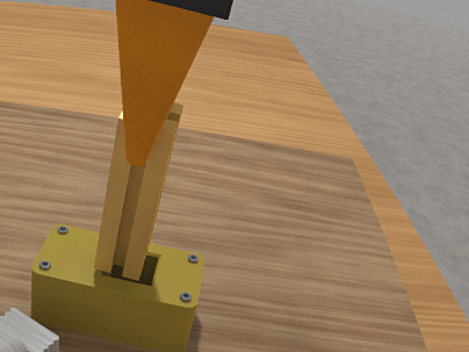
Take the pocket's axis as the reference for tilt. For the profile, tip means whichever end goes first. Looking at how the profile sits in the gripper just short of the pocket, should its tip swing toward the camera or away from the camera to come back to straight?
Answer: Its tip should swing 7.4° toward the camera.
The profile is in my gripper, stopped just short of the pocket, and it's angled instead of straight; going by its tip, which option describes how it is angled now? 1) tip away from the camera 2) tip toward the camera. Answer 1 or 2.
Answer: 1
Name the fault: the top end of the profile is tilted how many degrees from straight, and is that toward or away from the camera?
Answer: 7.4 degrees toward the camera
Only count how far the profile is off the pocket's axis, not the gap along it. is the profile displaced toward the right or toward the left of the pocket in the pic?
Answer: toward the left
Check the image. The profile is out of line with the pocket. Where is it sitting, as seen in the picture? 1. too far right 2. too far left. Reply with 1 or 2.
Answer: 2
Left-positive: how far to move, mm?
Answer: -5 mm
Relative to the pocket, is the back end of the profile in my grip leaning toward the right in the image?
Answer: Yes
